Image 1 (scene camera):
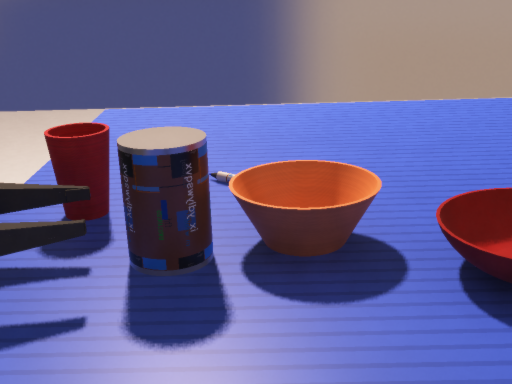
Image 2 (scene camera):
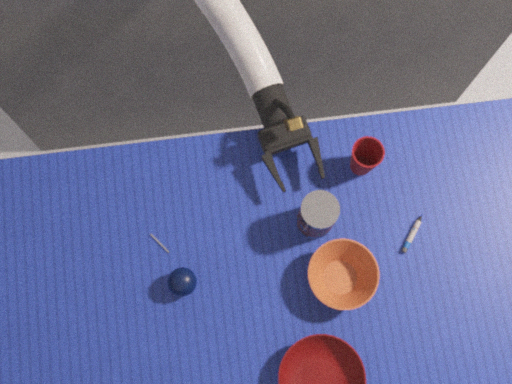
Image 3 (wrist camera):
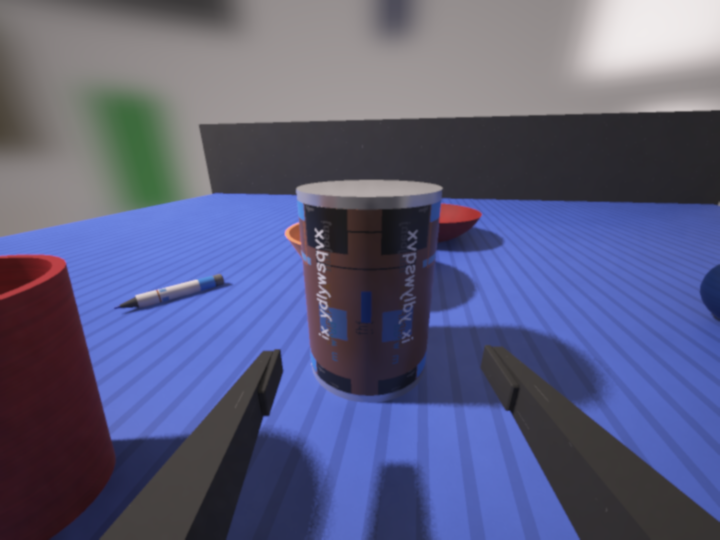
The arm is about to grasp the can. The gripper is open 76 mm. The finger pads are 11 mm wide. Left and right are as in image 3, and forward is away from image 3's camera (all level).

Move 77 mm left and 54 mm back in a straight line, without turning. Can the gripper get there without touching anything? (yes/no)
yes
